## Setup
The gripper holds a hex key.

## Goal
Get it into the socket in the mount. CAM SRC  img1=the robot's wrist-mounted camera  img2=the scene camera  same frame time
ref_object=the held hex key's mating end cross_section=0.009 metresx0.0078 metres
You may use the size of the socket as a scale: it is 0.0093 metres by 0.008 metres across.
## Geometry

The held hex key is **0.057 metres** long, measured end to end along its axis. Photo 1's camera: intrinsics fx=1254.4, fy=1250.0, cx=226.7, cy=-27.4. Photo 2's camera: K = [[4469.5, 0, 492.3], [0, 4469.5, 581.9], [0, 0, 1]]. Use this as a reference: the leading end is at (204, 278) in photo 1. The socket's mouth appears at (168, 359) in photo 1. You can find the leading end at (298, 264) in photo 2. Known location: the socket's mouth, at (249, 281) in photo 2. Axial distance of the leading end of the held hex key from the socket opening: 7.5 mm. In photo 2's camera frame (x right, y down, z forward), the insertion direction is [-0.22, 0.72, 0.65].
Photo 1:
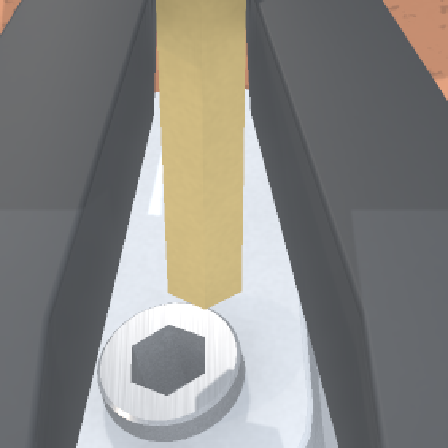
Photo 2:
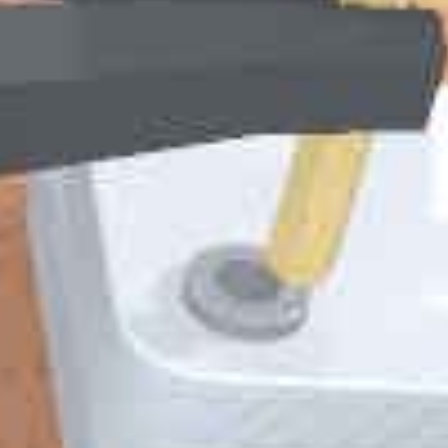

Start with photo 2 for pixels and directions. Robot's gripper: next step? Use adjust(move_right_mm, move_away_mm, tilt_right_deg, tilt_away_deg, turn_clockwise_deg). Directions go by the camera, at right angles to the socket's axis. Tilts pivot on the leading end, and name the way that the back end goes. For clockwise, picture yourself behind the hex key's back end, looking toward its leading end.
adjust(-5.4, 4.0, -2, 9, 0)
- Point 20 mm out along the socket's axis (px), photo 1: (130, 234)
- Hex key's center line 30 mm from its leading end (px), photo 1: (201, 66)
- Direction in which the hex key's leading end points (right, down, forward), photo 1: [0.00, 0.80, 0.60]
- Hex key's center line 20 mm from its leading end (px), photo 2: (331, 153)
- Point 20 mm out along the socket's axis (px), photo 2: (279, 154)
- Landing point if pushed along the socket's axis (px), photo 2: (286, 311)
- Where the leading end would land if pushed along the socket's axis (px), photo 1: (216, 323)
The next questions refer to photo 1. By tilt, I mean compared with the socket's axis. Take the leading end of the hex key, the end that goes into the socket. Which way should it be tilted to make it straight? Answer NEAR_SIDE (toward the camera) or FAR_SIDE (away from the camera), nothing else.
NEAR_SIDE
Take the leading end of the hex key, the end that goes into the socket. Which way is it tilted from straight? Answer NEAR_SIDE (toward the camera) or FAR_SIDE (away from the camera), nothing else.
FAR_SIDE
